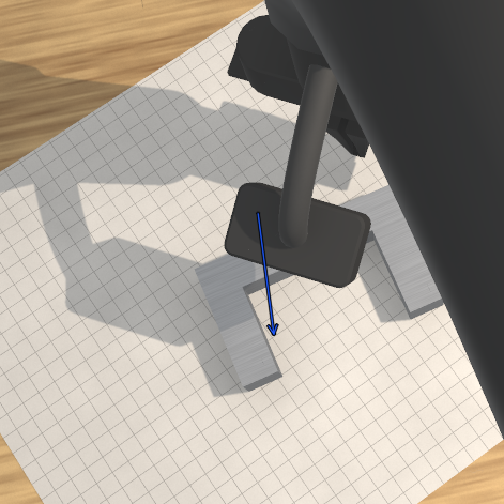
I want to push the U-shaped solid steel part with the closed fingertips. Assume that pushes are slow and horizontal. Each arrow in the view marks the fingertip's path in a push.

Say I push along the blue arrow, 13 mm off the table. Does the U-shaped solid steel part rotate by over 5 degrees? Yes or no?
Yes
